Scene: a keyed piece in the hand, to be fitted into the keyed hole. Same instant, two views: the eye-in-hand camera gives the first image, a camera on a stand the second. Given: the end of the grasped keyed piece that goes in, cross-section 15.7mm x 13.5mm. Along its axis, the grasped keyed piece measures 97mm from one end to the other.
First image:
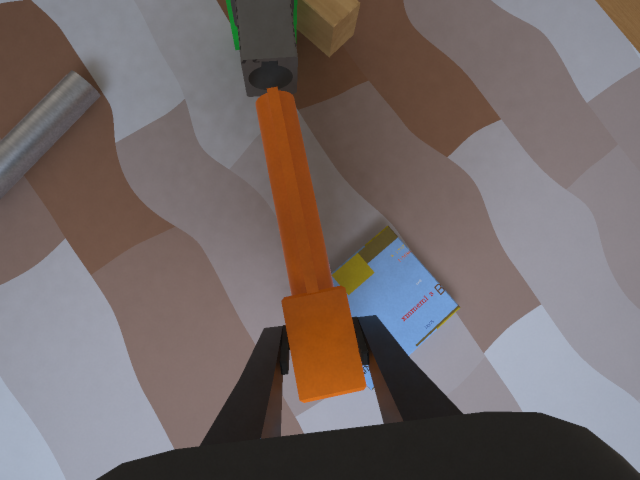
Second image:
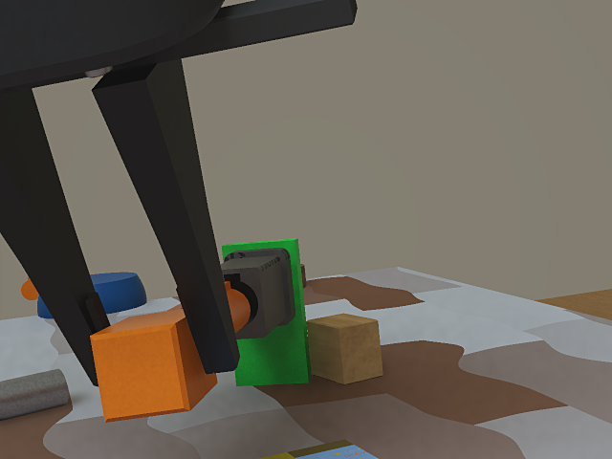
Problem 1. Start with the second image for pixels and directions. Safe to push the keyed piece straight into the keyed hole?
Not yet. Swing the keyed piece's back end 4.3 deg left and 2.5 deg down in the image, pivoting on its tip. Turn it 4.1 deg clockwise, as seen from its back end. Then push it straight in.
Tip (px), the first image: (274, 102)
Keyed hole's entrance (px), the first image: (270, 78)
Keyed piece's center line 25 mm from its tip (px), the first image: (288, 169)
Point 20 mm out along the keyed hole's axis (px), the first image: (276, 131)
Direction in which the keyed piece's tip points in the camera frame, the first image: [-0.20, -0.96, 0.21]
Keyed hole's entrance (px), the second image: (234, 304)
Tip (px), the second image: (229, 310)
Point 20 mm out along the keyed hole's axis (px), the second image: (217, 316)
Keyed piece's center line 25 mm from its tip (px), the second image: (211, 322)
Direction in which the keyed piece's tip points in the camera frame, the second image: [0.12, -0.06, 0.99]
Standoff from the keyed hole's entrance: 9 mm
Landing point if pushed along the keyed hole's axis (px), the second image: (236, 305)
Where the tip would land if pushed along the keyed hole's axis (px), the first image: (272, 78)
